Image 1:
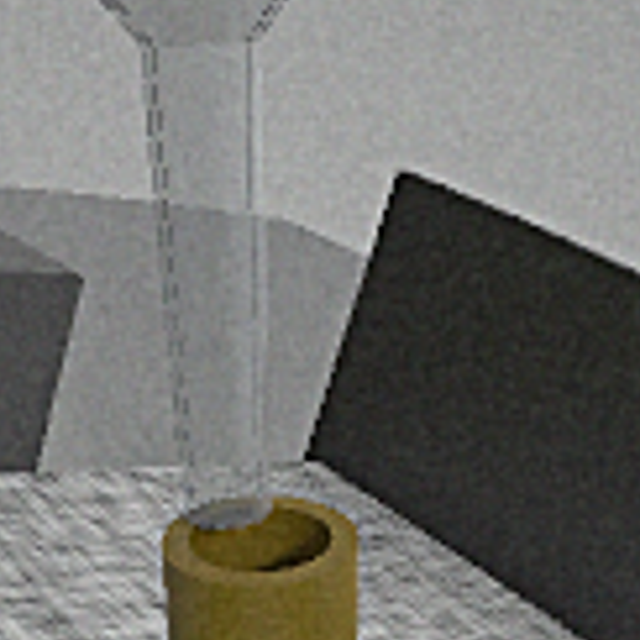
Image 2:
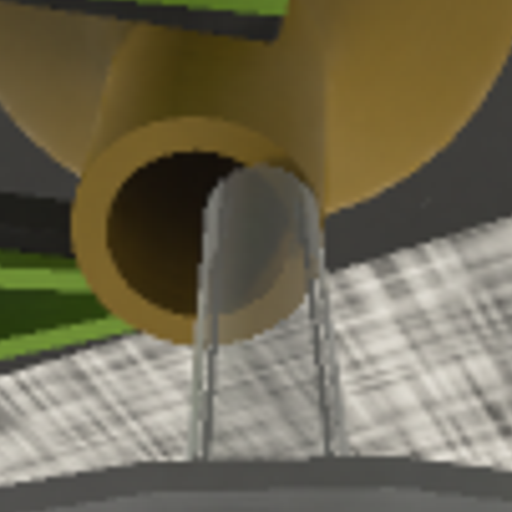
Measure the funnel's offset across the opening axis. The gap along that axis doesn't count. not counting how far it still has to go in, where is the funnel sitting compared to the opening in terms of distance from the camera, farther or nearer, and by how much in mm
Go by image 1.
farther, 3.5 mm

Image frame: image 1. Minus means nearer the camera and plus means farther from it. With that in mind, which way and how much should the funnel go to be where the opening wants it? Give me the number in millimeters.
-3.5 mm

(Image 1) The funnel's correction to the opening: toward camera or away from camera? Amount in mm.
Toward camera, 3.5 mm.

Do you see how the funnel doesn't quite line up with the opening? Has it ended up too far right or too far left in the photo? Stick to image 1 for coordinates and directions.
It's ended up too far left.

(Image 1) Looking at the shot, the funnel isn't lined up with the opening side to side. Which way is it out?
Left

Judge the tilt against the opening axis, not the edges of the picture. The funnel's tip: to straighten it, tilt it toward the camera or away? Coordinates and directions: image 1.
Away, by 2°.

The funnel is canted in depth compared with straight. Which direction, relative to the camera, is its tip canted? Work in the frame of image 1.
Toward the camera
